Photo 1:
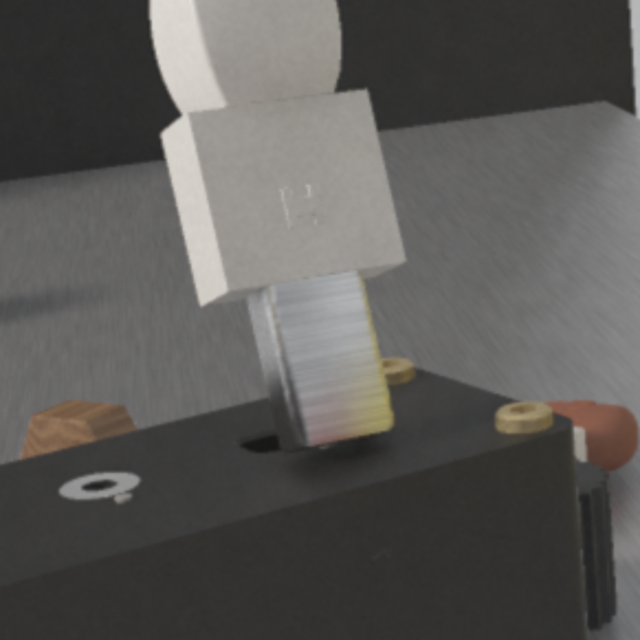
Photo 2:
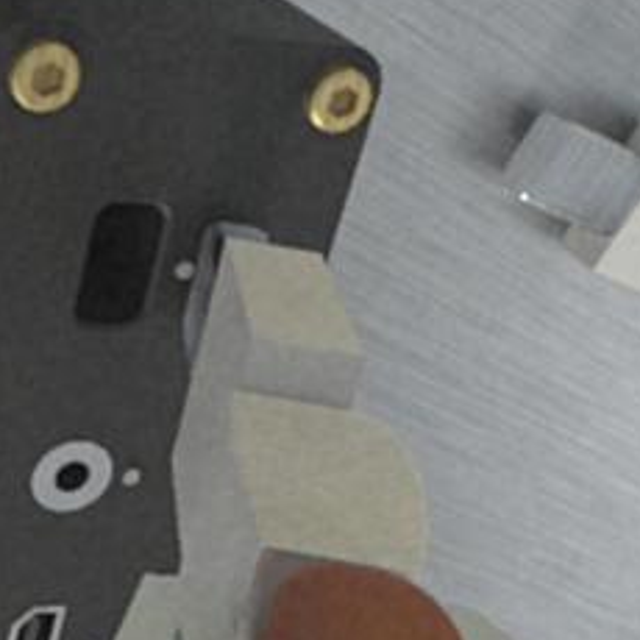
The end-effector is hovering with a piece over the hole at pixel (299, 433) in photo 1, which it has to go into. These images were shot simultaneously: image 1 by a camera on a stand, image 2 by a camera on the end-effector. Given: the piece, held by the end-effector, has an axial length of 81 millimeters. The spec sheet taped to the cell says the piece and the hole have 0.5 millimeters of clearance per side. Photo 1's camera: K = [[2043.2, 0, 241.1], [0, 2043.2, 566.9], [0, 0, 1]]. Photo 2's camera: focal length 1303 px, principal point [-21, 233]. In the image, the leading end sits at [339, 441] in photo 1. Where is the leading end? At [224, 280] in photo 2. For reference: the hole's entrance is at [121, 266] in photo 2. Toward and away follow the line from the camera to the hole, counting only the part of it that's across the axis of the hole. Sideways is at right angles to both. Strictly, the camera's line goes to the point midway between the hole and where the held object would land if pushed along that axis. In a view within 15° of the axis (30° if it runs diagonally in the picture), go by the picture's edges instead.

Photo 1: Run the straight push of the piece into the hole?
No. Tilt the piece's tail end 6° to the right and 19° toward the viewer, pivoting on its leading end. Move the piece 4.8 mm to the left and 10.7 mm away from the viewer. Then guide it straight in.
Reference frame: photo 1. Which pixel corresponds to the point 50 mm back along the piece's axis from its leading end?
[247, 36]
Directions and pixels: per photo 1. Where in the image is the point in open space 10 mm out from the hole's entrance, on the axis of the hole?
[290, 356]
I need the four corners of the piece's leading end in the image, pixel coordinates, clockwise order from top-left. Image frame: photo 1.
[280, 455], [302, 447], [398, 427], [374, 435]
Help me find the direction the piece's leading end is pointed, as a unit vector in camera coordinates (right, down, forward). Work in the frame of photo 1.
[0.22, 0.98, 0.00]
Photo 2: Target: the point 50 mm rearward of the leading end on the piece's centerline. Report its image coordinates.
[288, 547]
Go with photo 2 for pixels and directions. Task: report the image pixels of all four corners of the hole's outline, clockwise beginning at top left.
[101, 202], [171, 206], [141, 327], [73, 326]
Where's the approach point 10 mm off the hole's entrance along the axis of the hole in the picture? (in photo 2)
[156, 313]
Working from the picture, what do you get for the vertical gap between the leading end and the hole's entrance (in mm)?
1.5 mm
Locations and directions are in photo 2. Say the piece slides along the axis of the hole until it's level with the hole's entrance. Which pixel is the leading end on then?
[218, 274]
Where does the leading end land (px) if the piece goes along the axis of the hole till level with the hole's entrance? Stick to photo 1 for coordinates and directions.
[340, 453]
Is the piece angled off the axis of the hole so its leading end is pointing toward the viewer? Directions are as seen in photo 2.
No
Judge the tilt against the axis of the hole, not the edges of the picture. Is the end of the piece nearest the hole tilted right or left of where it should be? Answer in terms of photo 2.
right
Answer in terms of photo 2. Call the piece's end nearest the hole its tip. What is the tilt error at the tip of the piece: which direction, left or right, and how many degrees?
Right, 11°
